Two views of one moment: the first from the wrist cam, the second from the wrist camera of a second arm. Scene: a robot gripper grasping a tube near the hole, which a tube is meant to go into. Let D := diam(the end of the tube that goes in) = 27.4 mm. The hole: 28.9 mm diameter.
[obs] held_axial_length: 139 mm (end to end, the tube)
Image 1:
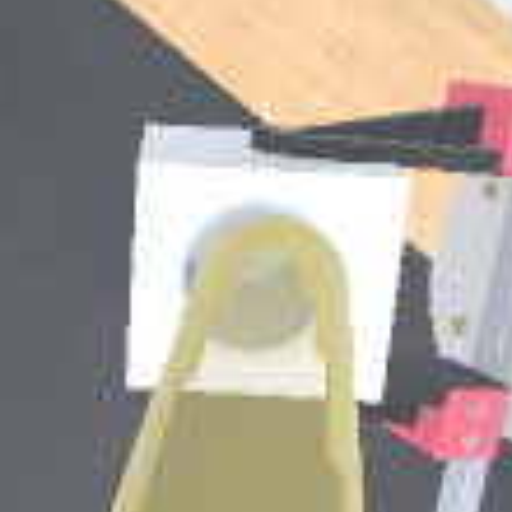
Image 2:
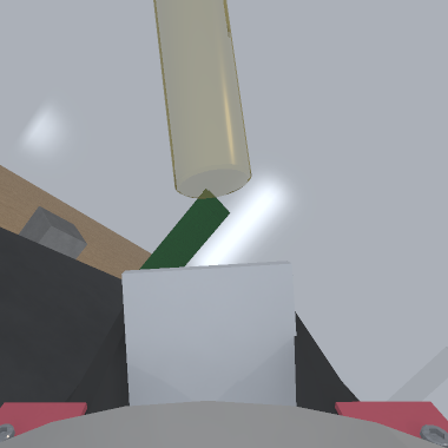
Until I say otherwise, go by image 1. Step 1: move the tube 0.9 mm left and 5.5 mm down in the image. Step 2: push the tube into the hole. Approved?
Not yet. Tilt the tube's tail end 6.0 deg right and 2.7 deg up in the image, pivoting on its tip. Then make that move, and push it straight in.
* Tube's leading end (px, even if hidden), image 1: (271, 292)
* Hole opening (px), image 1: (255, 283)
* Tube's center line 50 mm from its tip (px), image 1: (256, 393)
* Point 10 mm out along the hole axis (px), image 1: (258, 296)
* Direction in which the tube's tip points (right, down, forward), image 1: [0.15, -0.43, 0.89]
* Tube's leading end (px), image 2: (213, 185)
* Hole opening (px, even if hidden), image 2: (202, 269)
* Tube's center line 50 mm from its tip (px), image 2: (196, 57)
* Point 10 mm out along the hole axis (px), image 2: (200, 241)
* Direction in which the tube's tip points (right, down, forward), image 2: [0.11, 0.99, -0.11]
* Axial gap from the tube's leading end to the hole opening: 29.7 mm
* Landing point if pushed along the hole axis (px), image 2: (218, 268)
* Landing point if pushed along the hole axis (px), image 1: (261, 256)
